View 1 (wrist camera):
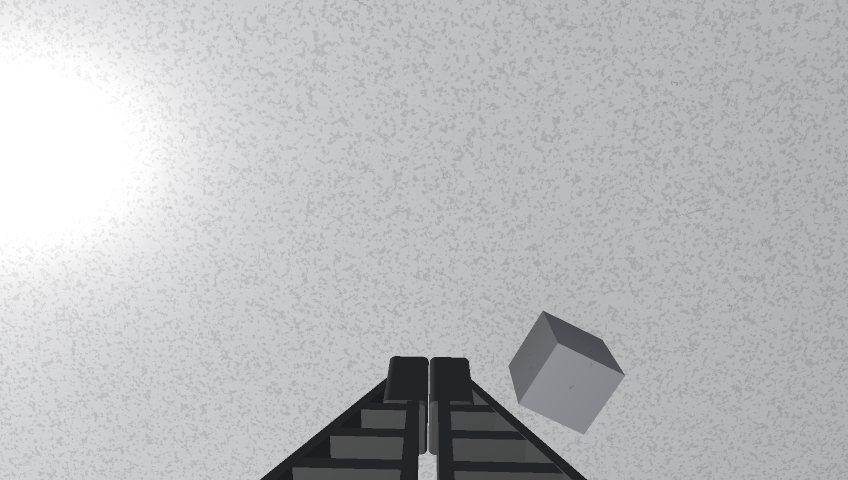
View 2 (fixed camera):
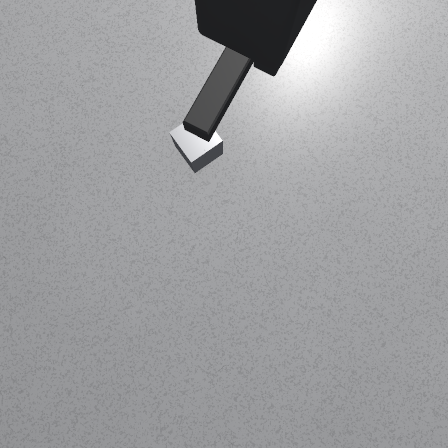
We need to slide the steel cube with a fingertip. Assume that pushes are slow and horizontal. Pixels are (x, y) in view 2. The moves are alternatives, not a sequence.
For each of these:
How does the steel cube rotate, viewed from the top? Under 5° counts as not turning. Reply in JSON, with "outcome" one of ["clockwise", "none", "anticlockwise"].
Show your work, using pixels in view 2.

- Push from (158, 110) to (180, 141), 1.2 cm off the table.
Center of mass: (197, 143)
Looking along the push, its line passes 0.7 cm right of the center of mass.
Pushing on the right turns it counterclockwise.
Answer: {"outcome": "anticlockwise"}

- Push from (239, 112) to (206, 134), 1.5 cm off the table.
Center of mass: (197, 143)
The line of the push goes through the center of mass.
That leaves almost no lever to turn it.
Answer: {"outcome": "none"}
